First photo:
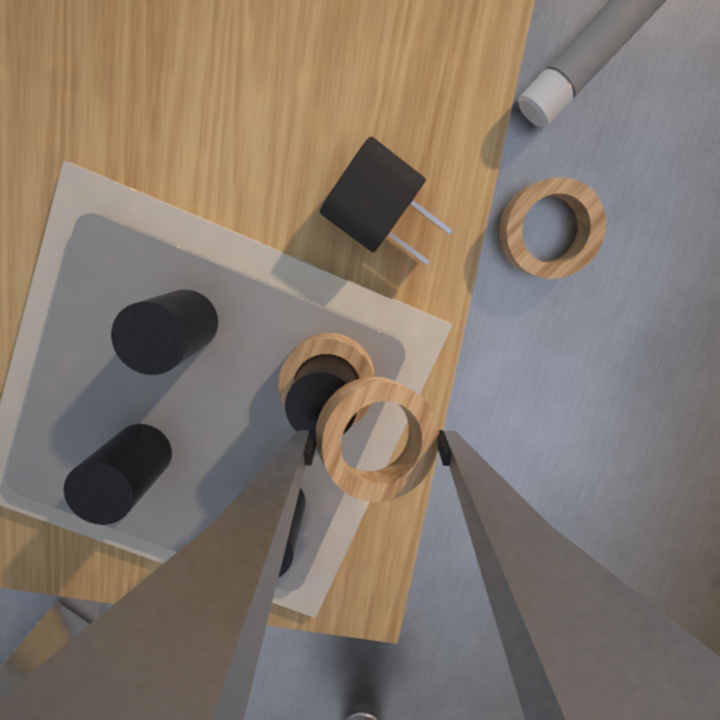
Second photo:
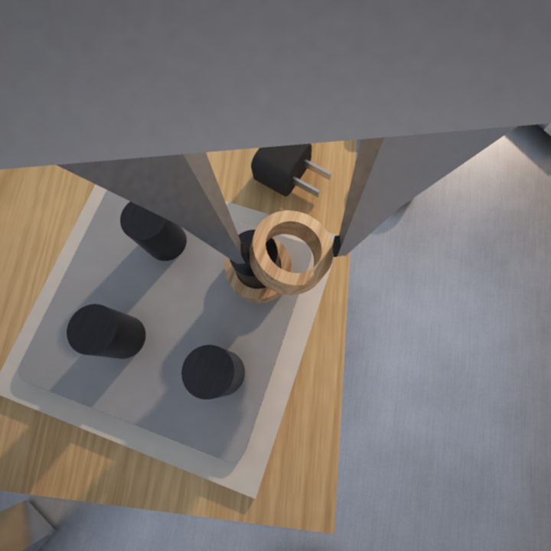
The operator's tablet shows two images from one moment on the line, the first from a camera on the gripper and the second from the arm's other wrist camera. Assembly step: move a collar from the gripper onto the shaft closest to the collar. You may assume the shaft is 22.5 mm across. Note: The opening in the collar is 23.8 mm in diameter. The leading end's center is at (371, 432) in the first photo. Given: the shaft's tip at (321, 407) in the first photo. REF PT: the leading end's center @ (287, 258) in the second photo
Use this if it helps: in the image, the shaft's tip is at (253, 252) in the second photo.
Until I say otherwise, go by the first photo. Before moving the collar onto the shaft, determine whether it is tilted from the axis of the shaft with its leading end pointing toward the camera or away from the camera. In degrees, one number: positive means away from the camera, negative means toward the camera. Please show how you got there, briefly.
Leading end at (371, 432)
10 mm back along its center line: (380, 441)
If it were straight, that would be at (371, 446)
The difference has a component of 5.1 px toward the camera
At about 3.3 px/mm, that's 5.1 / 3.3 = 1.5 mm
Its back end leans asin(1.5 / 10) = 9° that way, so its leading end points away from the camera
Final answer: 9
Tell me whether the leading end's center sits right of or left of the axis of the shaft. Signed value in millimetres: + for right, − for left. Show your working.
Leading end at (371, 432), shaft at (321, 407)
Gap along the axis ≈ 6.1 mm
Pushed straight on, it lands at (371, 425)
Its miss has a component of 52.1 px right
Scale that way ≈ 3.21 px/mm
Offset = 52.1 / 3.21 = 16.2 mm
Final answer: 16.2
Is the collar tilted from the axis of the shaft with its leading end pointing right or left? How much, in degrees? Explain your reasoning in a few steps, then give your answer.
Leading end at (371, 432)
10 mm back along its center line: (380, 441)
If it were straight, that would be at (371, 446)
The difference has a component of 8.7 px right
At about 3.54 px/mm, that's 8.7 / 3.54 = 2.5 mm
Its back end leans asin(2.5 / 10) = 14° that way, so its leading end points left
Final answer: left, 14 degrees
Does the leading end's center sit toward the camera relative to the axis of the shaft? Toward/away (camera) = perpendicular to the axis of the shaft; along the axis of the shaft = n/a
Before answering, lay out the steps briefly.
The first photo: leading end at (371, 432), shaft at (321, 407)
The second photo: leading end at (287, 258), shaft at (253, 252)
Let g be the gap along the axis, d the offset away from the first photo's camera, and s the offset to the right in the first photo
s ≈ 16.2 mm
In the first photo it looks 3.4 mm out along the axis: 0.34 g + 0.93 d - 0.14 s = 3.4
In the second photo it looks -7.5 mm out along the axis: 0.33 g - 0.86 d - 0.38 s = -7.5
Solving: g = 6.0 mm, d = 3.9 mm
Final answer: no
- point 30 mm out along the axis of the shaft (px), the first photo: (310, 446)
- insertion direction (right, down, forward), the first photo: [0.00, -0.24, 0.97]
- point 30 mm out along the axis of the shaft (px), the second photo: (244, 228)
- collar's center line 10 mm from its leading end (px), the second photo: (293, 248)
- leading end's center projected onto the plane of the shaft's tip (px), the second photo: (288, 262)
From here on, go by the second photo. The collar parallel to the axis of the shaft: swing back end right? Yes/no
no
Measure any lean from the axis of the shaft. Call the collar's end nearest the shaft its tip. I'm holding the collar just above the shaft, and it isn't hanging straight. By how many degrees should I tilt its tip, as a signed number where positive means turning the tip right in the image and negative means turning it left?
16°
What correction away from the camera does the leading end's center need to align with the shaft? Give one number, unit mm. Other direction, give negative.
8.4
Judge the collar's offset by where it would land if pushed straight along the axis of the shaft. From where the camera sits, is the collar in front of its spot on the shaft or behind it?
in front
